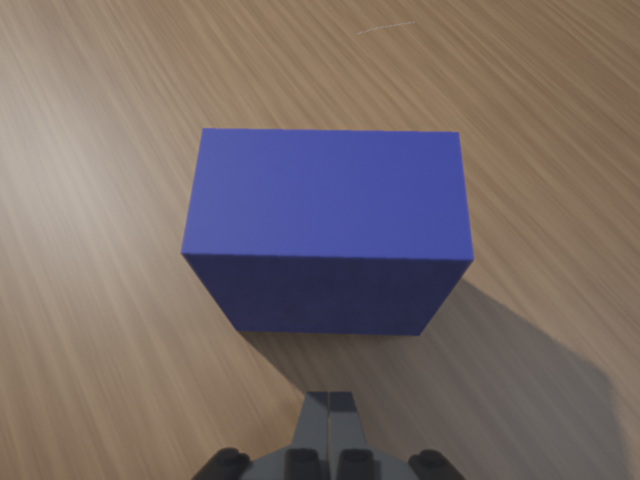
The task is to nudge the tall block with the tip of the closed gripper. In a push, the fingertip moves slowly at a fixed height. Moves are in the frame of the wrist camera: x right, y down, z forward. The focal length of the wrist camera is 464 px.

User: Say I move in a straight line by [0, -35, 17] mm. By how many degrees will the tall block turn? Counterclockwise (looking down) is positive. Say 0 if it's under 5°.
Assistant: 0

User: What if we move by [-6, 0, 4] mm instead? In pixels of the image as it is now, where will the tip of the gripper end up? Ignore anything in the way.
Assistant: [308, 421]

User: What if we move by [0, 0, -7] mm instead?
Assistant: [329, 436]
